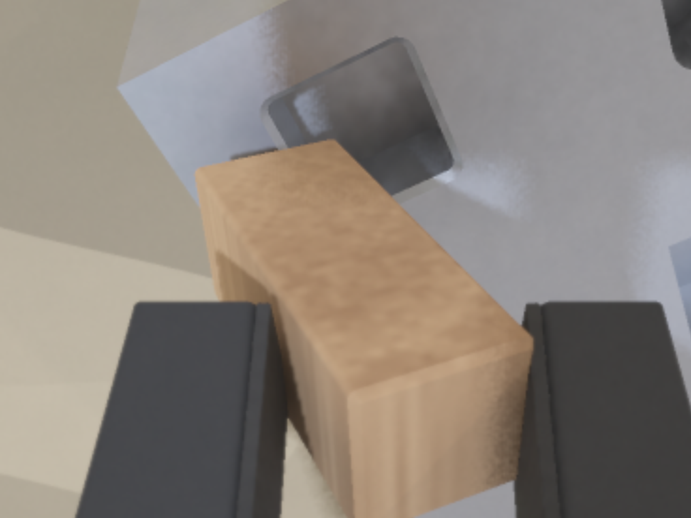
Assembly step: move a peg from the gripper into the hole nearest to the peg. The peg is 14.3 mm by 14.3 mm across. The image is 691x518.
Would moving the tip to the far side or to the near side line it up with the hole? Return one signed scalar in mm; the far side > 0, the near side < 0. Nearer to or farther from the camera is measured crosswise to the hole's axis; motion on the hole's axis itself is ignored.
-4
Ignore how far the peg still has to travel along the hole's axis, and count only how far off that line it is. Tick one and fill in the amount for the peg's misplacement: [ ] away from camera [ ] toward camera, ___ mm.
Away from camera, 4 mm
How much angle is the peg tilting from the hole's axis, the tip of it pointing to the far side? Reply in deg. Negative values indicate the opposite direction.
1
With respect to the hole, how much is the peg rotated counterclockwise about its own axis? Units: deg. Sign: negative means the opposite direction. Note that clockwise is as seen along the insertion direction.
-23
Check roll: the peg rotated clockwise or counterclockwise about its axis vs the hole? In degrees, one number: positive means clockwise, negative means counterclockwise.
23
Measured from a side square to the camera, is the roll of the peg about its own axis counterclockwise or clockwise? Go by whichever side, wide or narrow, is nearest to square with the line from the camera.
clockwise
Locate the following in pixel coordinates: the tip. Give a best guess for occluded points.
[272, 217]
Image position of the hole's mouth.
[364, 140]
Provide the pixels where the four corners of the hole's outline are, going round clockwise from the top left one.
[263, 109], [403, 41], [458, 170], [331, 227]
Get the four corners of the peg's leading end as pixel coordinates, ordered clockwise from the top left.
[199, 170], [328, 143], [336, 257], [219, 288]
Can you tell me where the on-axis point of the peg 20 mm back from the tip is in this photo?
[352, 322]
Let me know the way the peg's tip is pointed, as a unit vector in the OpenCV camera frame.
[-0.43, -0.59, 0.68]
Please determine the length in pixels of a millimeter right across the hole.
9.7
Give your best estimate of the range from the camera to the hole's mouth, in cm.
9.7 cm
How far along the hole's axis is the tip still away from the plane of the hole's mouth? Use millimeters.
7 mm
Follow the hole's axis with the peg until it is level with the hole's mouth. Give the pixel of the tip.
[271, 183]
